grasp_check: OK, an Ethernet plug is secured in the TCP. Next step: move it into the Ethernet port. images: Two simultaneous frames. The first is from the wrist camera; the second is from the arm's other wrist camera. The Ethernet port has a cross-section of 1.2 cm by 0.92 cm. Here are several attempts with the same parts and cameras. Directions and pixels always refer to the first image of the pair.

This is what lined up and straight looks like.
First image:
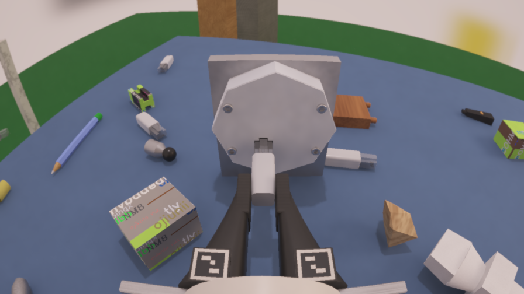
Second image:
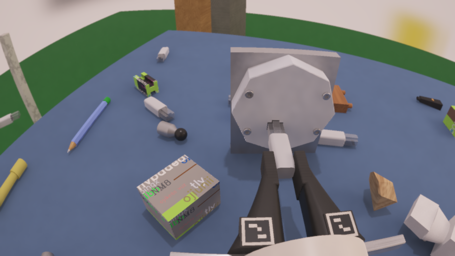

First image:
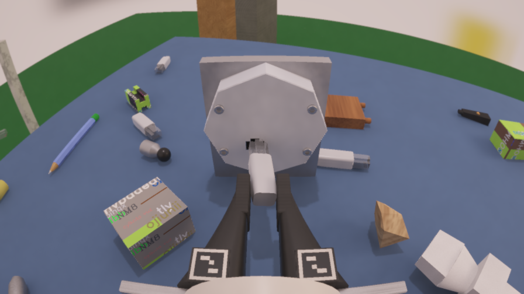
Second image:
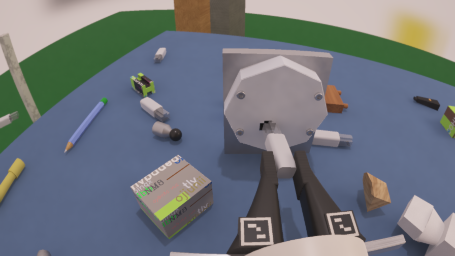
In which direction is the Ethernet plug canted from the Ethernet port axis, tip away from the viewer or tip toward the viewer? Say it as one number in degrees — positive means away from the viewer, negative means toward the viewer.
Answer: 1
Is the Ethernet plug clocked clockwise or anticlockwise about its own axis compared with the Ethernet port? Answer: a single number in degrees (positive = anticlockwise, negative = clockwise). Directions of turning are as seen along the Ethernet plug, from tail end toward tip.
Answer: -9

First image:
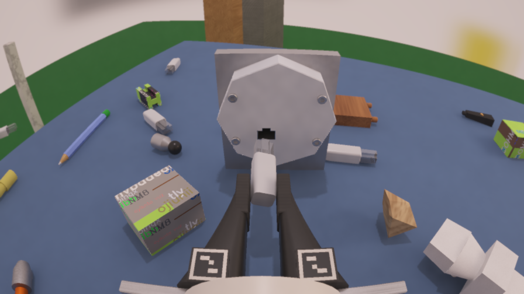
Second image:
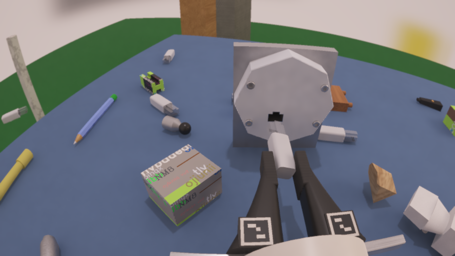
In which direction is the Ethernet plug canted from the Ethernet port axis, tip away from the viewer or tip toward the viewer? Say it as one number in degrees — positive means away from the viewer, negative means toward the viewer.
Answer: -2
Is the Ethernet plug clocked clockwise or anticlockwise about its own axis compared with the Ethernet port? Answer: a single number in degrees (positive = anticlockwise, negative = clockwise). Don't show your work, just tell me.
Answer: -16

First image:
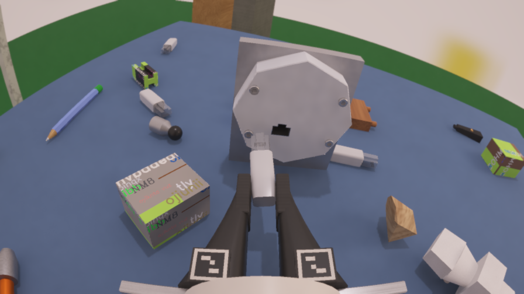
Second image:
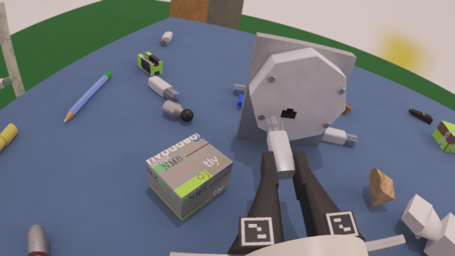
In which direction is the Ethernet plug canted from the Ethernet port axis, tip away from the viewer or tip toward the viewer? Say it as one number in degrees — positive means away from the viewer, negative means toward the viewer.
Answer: -10
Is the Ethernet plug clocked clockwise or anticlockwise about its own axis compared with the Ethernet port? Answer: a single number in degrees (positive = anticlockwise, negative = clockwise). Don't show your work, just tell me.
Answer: 8

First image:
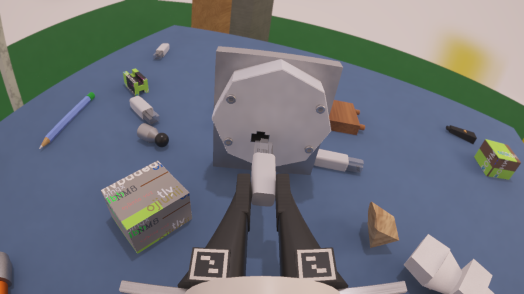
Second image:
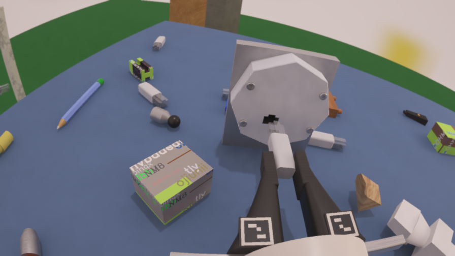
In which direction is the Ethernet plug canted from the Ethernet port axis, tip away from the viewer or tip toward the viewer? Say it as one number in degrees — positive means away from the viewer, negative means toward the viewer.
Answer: 0
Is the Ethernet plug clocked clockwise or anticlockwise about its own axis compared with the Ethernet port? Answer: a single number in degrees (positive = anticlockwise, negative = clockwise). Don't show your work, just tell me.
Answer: -1
